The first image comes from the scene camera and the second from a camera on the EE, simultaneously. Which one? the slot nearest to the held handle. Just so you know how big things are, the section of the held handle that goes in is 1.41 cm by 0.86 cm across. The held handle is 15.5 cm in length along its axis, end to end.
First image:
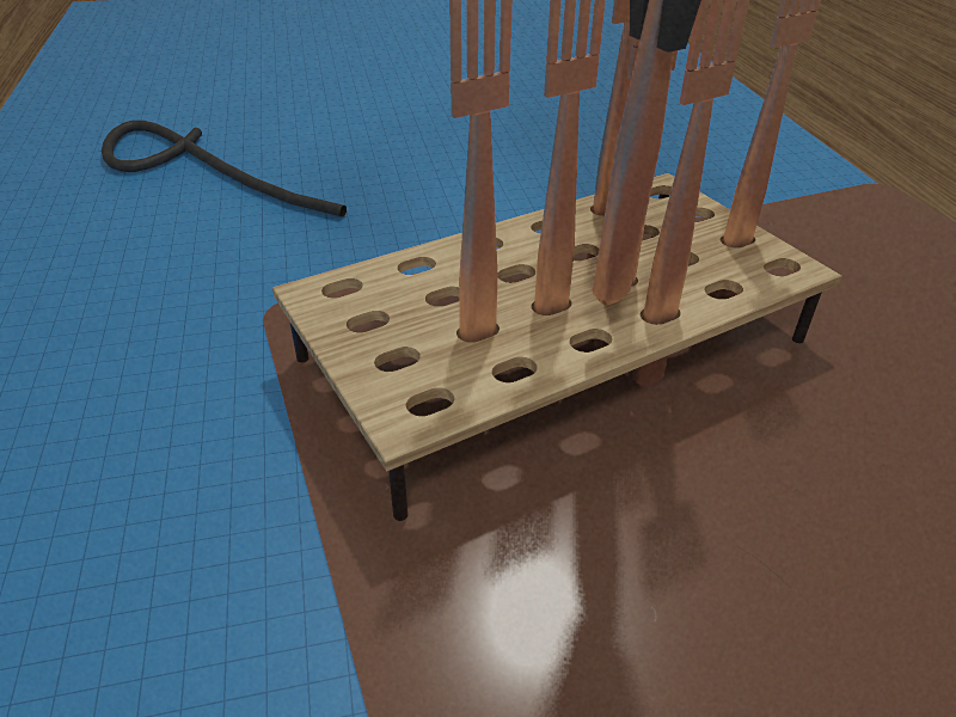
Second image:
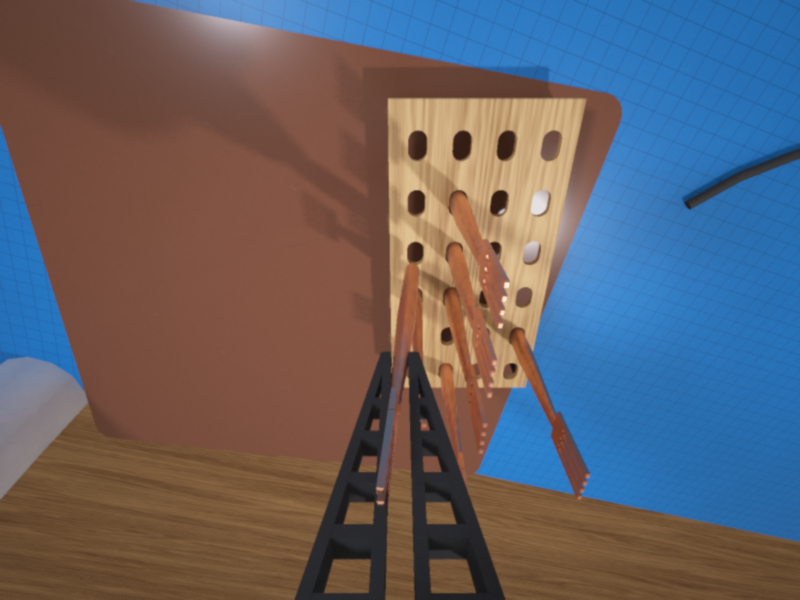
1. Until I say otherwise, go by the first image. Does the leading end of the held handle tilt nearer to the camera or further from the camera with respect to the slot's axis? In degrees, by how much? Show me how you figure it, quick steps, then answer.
If it were straight, the held handle would be seen about 55° from end-on
It's seen about 50° from end-on
Its tail end leans 55 - 50 = 5° nearer to the camera, so its leading end points further from the camera
=> further, 5°
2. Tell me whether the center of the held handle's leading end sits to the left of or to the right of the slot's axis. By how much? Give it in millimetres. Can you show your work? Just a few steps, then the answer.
Leading end at (610, 298), slot at (590, 340)
Gap along the axis ≈ 18.5 mm
Pushed straight in, it lands at (603, 340)
Its miss has a component of 12.9 px to the right
Scale that way ≈ 2.81 px/mm
Offset = 12.9 / 2.81 = 4.6 mm
=> right, 4.6 mm
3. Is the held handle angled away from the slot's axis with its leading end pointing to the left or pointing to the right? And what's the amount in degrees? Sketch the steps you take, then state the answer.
Leading end at (610, 298)
50 mm back along its center line: (633, 170)
If it were straight, that would be at (630, 162)
The difference has a component of 4.5 px to the right
At about 3.39 px/mm, that's 4.5 / 3.39 = 1.3 mm
Its tail end leans asin(1.3 / 50) = 1° that way, so its leading end points to the left
=> left, 1°
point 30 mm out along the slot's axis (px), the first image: (600, 270)
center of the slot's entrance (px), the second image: (415, 253)
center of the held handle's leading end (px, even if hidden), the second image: (412, 271)
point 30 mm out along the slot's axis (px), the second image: (417, 274)
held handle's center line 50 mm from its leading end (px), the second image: (407, 312)
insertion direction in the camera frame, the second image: [0.00, -0.50, 0.87]
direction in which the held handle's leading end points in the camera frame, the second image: [0.08, -0.47, 0.88]
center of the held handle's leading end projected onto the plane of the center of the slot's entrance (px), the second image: (411, 259)
